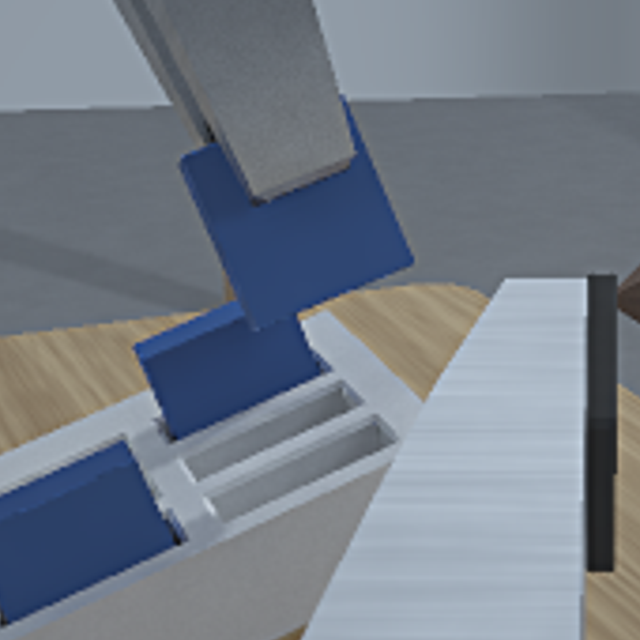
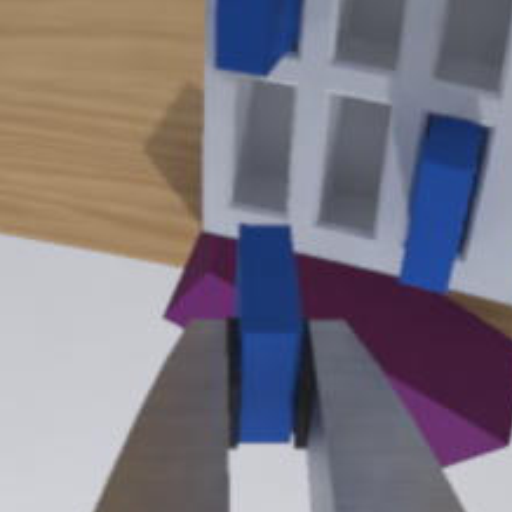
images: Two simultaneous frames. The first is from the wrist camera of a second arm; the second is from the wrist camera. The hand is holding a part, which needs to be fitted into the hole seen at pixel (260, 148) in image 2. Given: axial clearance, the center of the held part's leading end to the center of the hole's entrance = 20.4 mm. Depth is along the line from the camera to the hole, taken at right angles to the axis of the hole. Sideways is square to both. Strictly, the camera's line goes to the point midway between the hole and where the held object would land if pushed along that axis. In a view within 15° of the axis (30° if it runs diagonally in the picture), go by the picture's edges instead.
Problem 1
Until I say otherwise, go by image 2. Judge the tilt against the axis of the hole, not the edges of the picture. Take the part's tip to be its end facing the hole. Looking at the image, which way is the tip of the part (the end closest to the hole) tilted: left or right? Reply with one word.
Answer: left
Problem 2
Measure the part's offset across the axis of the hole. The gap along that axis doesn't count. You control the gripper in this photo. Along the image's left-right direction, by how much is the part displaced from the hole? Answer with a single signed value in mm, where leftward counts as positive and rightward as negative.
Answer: -12.9 mm
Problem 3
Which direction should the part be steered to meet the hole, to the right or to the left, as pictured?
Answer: It should be steered to the left.
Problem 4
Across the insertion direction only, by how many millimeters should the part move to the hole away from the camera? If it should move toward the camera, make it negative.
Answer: -11.7 mm
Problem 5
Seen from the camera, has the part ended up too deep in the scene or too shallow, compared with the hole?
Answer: Too deep
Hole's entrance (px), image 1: [300, 467]
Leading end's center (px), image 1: [333, 298]
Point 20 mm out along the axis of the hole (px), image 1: [253, 356]
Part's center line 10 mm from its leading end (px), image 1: [307, 238]
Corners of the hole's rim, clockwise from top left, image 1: [206, 494], [372, 417], [394, 440], [223, 521]
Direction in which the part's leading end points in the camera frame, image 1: [0.38, 0.91, 0.13]
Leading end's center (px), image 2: [261, 281]
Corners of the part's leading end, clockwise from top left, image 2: [238, 222], [290, 223], [281, 333], [234, 333]
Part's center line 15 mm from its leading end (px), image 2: [264, 336]
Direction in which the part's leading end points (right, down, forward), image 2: [0.00, -0.72, 0.69]
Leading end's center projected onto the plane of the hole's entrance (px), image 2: [292, 223]
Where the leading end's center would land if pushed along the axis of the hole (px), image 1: [377, 410]
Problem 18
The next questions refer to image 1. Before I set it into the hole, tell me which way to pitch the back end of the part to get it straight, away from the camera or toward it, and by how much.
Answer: Toward the camera by 20°
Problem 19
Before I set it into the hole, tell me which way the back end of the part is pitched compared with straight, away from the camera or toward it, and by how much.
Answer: Away from the camera by 20°
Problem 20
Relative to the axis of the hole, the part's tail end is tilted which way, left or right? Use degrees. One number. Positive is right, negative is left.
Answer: -2
